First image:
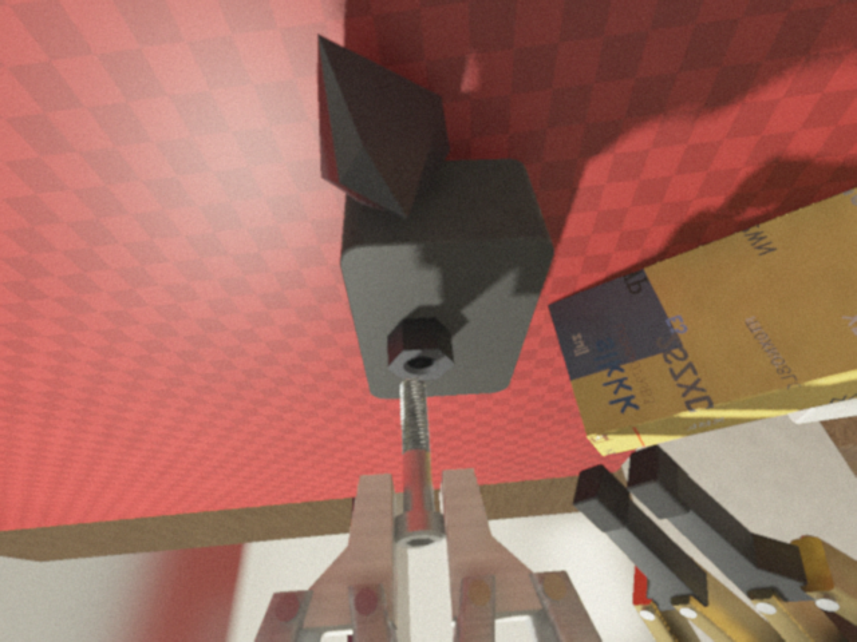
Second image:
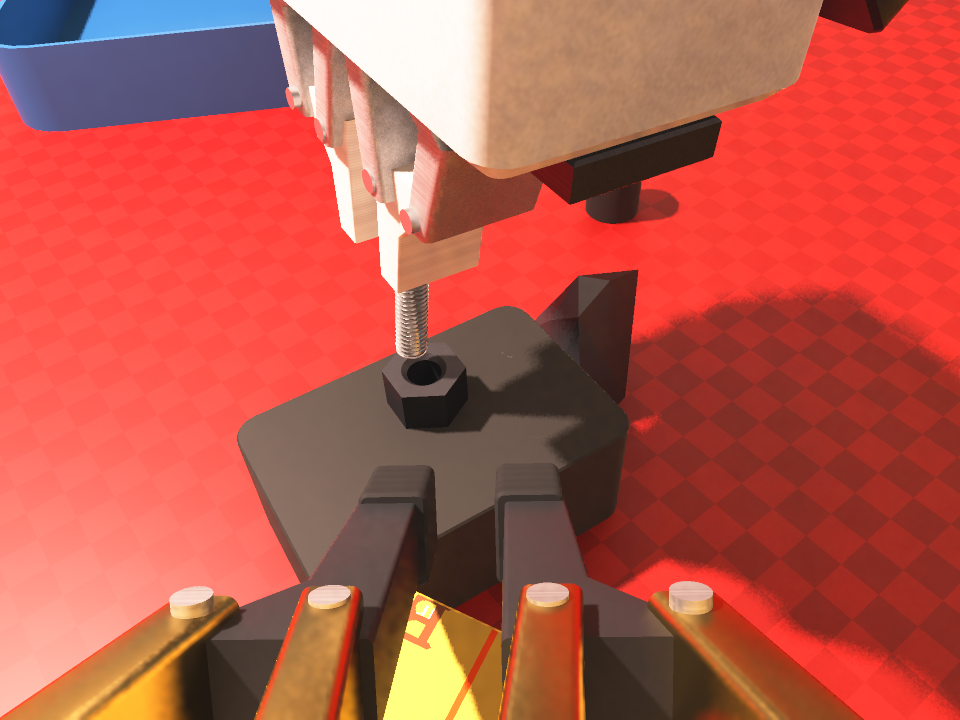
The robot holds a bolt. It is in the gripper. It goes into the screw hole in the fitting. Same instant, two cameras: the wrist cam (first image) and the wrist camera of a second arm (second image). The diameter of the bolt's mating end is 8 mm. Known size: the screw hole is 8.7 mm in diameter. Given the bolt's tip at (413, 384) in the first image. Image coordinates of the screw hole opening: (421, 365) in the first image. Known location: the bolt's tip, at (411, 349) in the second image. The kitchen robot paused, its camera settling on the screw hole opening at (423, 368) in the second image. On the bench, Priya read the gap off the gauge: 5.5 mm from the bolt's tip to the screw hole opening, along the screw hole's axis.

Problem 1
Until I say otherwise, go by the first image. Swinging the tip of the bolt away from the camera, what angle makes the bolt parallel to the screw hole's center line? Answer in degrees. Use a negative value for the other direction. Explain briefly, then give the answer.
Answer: Tip at (413, 384)
30 mm back along its center line: (417, 480)
If it were straight, that would be at (418, 484)
The difference has a component of 3.7 px closer to the camera
At about 1.09 px/mm, that's 3.7 / 1.09 = 3.4 mm
Its tail end leans asin(3.4 / 30) = 7° that way, so its tip points farther from the camera
So: -7
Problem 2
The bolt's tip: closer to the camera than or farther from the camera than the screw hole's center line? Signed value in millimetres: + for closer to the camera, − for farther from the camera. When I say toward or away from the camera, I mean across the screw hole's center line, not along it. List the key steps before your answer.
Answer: The first image: tip at (413, 384), screw hole at (421, 365)
The second image: tip at (411, 349), screw hole at (423, 368)
Let g be the gap along the axis, d the offset away from the first image's camera, and s the offset to the right in the first image
s ≈ -2.8 mm
In the first image it looks 5.4 mm out along the axis: 0.86 g + 0.51 d + 0.01 s = 5.4
In the second image it looks -2.4 mm across the axis (right is positive): -0.91 d + 0.42 s = -2.4
Solving: g = 5.5 mm, d = 1.3 mm
So: -1.3
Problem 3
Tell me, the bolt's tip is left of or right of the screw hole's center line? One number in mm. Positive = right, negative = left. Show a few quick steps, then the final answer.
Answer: Tip at (413, 384), screw hole at (421, 365)
Gap along the axis ≈ 5.5 mm
Pushed straight in, it lands at (412, 368)
Its miss has a component of 8.8 px left
Scale that way ≈ 3.18 px/mm
Offset = 8.8 / 3.18 = 2.8 mm
So: -2.8
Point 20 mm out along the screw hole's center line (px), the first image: (425, 426)
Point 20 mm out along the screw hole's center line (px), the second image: (416, 309)
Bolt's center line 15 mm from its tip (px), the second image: (411, 301)
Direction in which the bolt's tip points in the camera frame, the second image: [-0.06, 0.74, 0.67]
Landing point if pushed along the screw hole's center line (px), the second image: (413, 364)
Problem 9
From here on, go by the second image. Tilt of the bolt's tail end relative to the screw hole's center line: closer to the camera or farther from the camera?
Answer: Farther
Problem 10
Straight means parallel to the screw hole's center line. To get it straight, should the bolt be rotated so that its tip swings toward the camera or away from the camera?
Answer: Away from the camera
